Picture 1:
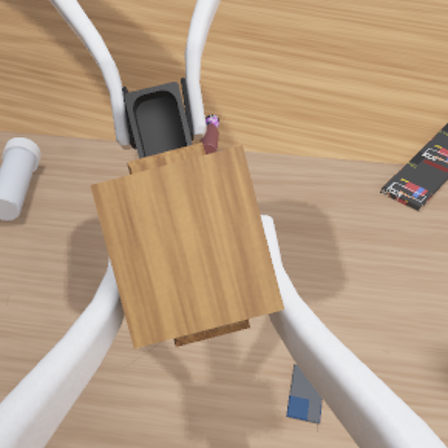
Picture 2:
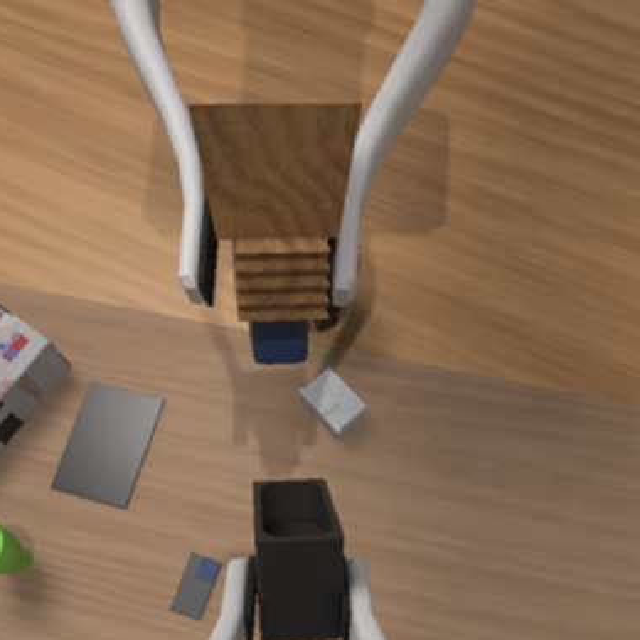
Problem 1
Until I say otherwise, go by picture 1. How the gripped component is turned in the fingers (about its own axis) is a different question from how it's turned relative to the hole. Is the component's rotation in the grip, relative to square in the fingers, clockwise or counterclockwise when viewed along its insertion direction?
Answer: Counterclockwise
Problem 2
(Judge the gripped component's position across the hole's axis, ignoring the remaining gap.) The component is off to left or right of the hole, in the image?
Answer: Right
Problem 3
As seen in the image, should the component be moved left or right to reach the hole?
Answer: Left
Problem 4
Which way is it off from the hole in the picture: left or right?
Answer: Right
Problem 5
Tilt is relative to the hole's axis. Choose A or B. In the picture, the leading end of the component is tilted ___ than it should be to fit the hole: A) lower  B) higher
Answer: A
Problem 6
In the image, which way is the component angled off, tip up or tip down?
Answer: Tip down
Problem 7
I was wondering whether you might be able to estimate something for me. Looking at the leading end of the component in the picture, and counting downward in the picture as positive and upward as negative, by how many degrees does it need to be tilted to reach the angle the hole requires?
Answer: -4°
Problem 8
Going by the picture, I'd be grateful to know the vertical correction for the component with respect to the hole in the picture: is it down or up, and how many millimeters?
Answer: Up, 29.9 mm
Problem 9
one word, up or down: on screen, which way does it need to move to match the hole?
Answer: up
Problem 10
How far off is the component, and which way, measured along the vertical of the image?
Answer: 29.9 mm toward the bottom
